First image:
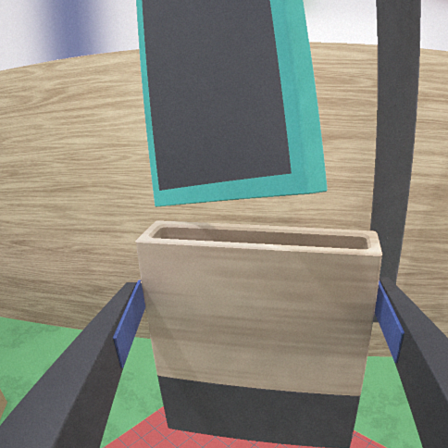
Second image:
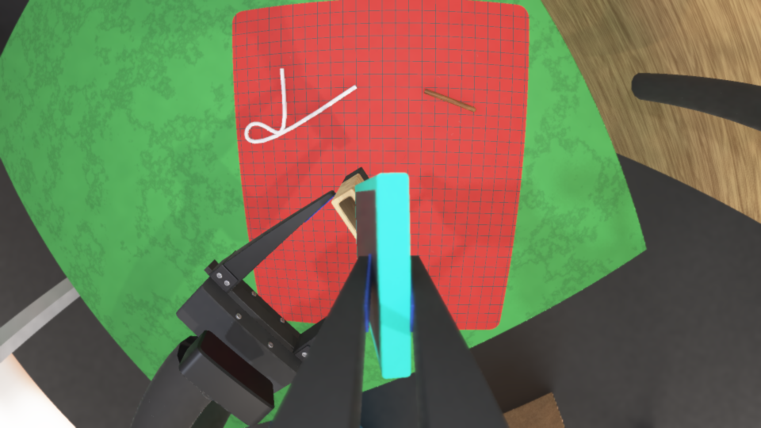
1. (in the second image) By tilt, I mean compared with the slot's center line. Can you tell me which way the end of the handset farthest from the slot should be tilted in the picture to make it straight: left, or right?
Left

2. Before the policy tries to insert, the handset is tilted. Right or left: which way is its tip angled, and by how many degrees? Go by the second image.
Left, 6 degrees

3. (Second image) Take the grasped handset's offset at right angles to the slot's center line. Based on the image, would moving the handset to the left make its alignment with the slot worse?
Yes

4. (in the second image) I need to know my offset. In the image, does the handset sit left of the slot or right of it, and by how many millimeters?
Left of it, 4.9 mm

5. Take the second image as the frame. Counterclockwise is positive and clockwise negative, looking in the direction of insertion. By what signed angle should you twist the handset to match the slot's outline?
+31°

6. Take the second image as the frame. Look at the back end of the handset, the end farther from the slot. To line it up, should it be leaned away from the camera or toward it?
Away

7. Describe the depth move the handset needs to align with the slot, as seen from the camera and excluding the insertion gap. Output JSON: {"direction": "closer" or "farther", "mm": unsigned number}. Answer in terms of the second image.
{"direction": "farther", "mm": 6.5}
